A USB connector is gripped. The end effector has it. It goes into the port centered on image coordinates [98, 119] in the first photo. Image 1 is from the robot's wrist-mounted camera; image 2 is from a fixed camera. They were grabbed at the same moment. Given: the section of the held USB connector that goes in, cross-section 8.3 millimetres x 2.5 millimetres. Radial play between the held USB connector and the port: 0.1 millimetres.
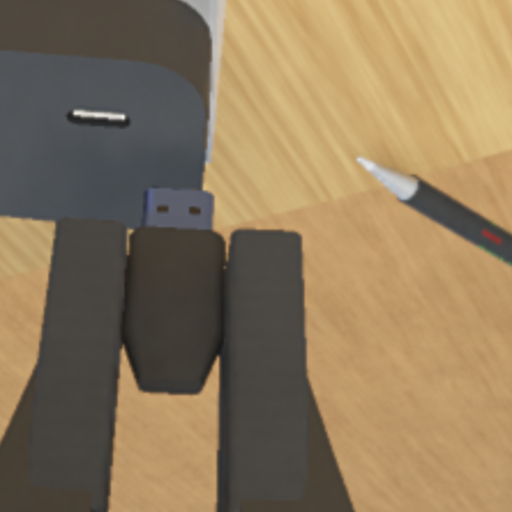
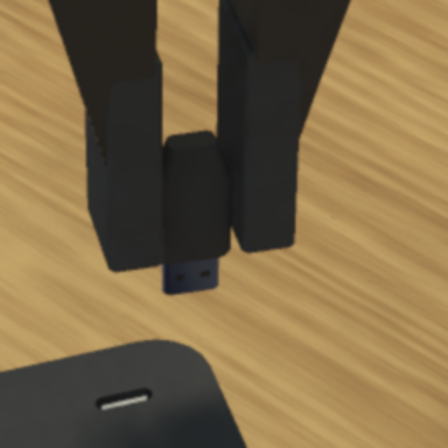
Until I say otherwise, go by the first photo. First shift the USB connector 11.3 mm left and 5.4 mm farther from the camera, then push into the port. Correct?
No. Swing the USB connector's back end 3° left, pivoting on its leading end. Turn it 2° counterclockwise, as seen from its back end. Then make that move, and slide it straight in.

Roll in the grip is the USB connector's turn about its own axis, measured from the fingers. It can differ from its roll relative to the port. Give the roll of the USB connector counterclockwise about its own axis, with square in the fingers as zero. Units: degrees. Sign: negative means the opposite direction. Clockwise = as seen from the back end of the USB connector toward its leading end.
0
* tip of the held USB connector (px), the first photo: [179, 194]
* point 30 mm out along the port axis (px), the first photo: [61, 312]
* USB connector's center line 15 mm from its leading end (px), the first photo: [174, 299]
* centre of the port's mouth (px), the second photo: [123, 398]
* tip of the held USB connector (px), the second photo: [190, 288]
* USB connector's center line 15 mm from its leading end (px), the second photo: [190, 204]
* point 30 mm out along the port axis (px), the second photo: [109, 237]
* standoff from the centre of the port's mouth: 14.4 mm
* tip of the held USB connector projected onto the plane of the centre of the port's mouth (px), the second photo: [194, 363]
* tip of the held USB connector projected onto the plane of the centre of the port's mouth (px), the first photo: [189, 105]
